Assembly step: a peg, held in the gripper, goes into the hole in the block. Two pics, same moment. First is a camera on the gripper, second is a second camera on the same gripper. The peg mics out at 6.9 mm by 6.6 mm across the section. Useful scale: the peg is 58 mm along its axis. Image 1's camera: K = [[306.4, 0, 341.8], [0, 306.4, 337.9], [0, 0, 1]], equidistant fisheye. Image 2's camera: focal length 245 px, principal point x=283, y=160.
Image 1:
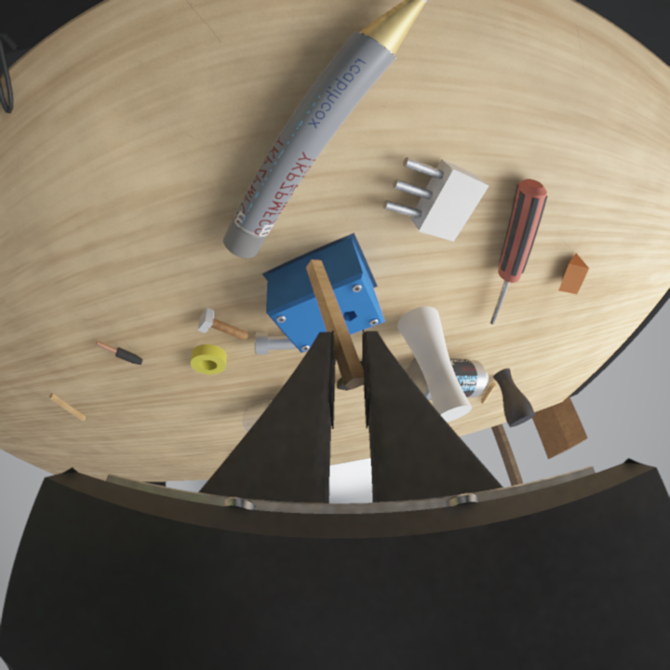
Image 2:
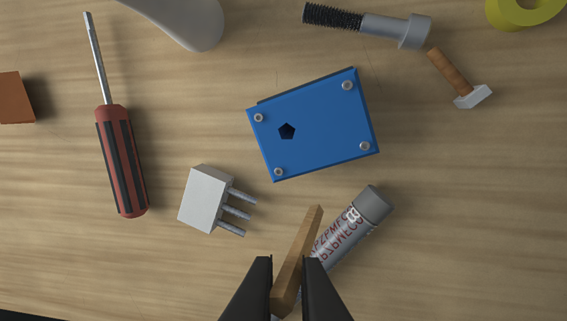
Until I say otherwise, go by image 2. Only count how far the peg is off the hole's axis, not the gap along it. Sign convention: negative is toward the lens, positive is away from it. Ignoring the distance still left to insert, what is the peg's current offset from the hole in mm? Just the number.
31.1
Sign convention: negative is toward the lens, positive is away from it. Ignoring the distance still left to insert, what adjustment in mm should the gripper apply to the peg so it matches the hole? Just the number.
-31.1
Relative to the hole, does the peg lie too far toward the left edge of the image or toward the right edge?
It lies too far toward the right edge.
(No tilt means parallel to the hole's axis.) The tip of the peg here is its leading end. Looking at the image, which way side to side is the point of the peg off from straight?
Right
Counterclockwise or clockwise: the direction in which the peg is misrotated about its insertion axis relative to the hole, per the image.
clockwise
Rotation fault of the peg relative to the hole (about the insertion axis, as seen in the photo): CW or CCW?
CW
